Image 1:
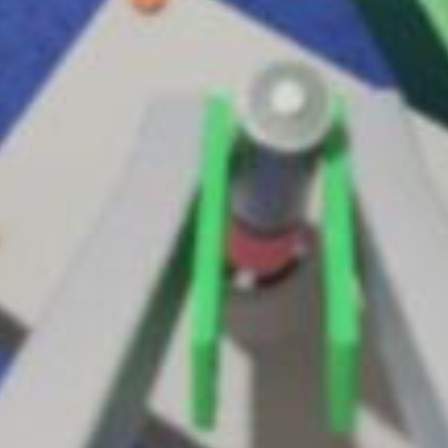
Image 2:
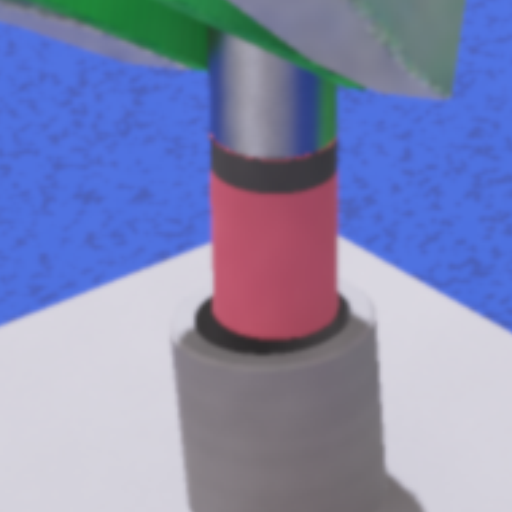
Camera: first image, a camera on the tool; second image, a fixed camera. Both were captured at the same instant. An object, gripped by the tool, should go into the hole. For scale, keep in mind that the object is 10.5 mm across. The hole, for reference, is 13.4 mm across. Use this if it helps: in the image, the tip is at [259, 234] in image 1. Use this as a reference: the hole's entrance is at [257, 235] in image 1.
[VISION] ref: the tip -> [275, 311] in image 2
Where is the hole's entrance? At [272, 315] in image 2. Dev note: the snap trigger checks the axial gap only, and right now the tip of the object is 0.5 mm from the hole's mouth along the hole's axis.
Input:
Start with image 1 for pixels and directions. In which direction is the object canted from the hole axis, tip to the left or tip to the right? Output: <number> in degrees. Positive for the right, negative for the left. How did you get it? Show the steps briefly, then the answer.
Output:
Tip at [259, 234]
30 mm back along its center line: [277, 149]
If it were straight, that would be at [260, 152]
The difference has a component of 16.8 px to the right
At about 8.63 px/mm, that's 16.8 / 8.63 = 1.9 mm
Its back end leans asin(1.9 / 30) = 4° that way, so its tip points to the left
Final answer: -4

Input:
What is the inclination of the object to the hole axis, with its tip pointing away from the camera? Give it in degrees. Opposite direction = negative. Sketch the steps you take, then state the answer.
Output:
If it were straight, the object would be seen about 17° from end-on
It's seen about 18° from end-on
Its back end leans 18 - 17 = 1° further from the camera, so its tip points nearer to the camera
Final answer: -1
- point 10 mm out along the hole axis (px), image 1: [257, 210]
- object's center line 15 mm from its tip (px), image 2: [274, 156]
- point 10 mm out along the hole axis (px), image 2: [264, 213]
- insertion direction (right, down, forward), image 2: [-0.04, 0.85, 0.53]
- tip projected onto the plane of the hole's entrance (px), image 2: [275, 315]
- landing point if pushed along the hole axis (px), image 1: [259, 235]
